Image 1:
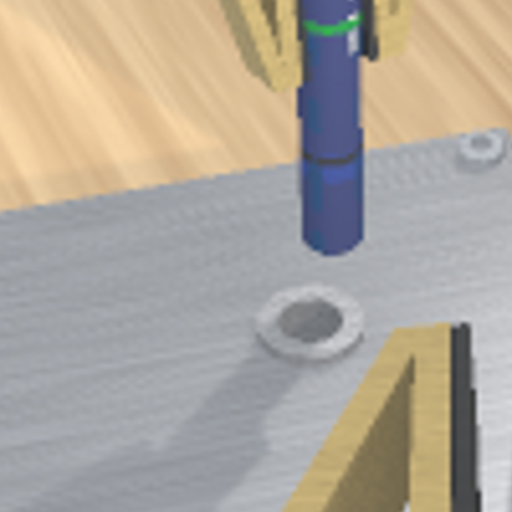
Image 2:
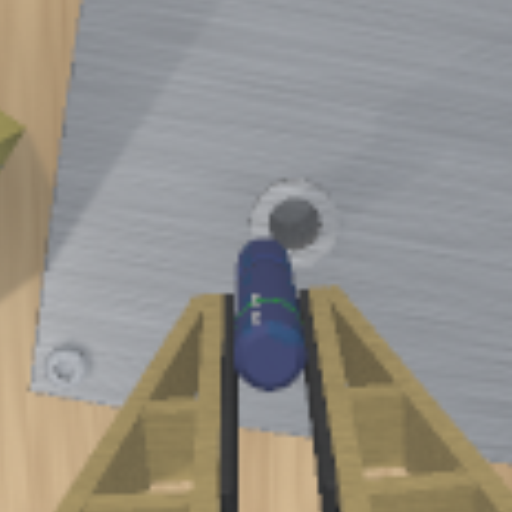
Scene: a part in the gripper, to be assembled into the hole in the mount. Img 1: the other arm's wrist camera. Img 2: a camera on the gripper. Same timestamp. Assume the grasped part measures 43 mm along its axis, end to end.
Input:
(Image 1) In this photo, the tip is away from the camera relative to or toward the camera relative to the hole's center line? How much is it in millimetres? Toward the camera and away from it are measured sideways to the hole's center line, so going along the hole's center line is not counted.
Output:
Away, 5.2 mm

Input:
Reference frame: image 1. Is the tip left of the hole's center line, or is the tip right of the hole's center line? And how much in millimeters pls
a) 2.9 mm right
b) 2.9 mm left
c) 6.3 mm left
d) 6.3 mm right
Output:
a

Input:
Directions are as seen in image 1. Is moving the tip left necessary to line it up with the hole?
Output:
Yes

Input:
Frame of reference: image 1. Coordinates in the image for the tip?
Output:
(332, 241)

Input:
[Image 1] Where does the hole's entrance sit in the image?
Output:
(311, 320)

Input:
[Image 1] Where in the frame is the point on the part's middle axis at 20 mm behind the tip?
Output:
(330, 109)

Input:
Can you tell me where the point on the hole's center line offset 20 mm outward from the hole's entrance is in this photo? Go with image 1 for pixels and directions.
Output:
(307, 192)

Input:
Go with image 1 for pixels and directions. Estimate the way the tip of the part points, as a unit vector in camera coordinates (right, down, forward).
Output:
[-0.02, 0.79, 0.61]

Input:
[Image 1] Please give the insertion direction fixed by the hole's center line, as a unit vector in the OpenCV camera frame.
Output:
[-0.02, 0.79, 0.61]

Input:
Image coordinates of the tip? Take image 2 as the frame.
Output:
(263, 262)

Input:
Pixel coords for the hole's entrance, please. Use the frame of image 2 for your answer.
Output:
(294, 224)

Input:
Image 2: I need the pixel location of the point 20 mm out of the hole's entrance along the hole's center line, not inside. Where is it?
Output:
(301, 254)

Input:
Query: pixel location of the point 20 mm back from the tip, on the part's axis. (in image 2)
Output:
(266, 299)

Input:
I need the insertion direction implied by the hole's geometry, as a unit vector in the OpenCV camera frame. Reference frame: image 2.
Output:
[0.01, -0.16, 0.99]

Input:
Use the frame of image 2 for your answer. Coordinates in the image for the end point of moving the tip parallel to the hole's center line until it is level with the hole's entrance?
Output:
(262, 249)

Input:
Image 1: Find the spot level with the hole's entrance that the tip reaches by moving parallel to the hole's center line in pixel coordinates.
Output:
(333, 290)

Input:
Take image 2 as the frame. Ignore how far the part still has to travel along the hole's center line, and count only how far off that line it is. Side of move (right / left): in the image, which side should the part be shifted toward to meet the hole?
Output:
Right
